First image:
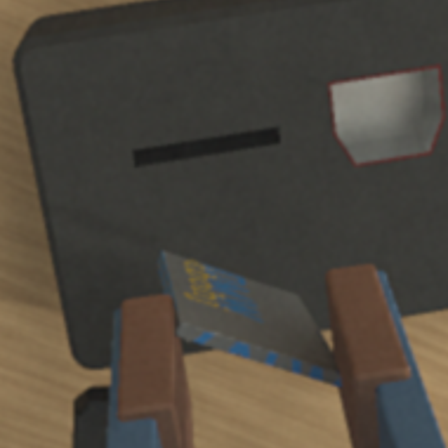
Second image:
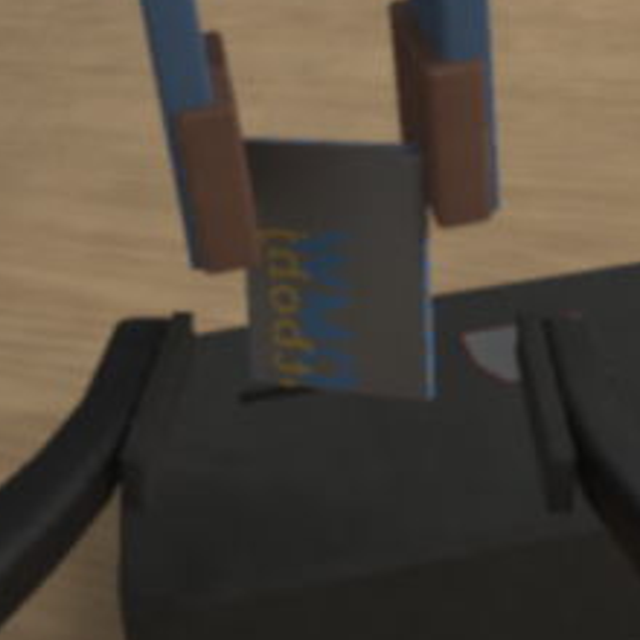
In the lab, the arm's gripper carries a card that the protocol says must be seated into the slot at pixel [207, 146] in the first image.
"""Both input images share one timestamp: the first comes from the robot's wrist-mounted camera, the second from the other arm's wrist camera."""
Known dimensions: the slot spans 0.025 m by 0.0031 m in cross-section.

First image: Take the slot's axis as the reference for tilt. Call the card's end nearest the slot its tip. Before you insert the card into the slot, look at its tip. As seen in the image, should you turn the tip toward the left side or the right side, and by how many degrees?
The right side, 4.2 degrees

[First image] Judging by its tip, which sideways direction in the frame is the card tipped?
Left

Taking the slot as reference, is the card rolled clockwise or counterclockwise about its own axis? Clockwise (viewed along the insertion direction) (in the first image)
Clockwise

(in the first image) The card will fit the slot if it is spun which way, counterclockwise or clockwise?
counterclockwise

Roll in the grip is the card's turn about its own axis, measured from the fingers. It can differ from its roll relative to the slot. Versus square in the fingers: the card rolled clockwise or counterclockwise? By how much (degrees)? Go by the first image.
Clockwise, 29.1°

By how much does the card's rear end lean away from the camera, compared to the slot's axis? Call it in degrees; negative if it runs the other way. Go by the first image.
-6.2

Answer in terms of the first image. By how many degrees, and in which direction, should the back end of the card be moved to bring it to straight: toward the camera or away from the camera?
6.2°, away from the camera

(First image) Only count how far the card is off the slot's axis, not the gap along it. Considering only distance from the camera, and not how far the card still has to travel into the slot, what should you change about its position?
Move it closer to the camera

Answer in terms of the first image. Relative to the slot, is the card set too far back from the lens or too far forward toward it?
Too far back from the lens, 19.4 mm.

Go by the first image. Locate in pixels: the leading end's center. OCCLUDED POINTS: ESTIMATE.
(228, 278)

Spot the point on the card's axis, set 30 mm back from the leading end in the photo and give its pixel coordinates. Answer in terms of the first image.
(259, 350)

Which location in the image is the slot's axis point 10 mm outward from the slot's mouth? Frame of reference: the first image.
(211, 166)

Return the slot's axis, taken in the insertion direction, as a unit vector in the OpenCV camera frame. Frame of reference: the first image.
[-0.10, -0.25, 0.96]

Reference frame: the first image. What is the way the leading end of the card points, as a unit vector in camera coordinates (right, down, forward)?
[-0.15, -0.13, 0.98]

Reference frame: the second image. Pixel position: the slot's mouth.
(326, 384)

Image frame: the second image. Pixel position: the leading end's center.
(340, 388)

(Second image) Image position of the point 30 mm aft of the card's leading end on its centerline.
(330, 157)

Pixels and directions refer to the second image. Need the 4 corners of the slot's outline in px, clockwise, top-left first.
(238, 393), (408, 364), (413, 375), (240, 404)

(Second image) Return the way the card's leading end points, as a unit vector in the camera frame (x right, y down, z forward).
[0.04, 0.99, 0.14]

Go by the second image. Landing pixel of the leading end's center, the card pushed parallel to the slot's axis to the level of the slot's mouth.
(347, 462)

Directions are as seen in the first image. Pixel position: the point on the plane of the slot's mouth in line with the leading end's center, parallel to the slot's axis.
(222, 251)

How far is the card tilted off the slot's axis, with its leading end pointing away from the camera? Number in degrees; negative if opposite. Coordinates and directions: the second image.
-6.8

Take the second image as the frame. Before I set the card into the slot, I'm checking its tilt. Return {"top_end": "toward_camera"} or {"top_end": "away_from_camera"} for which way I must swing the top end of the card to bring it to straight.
{"top_end": "toward_camera"}
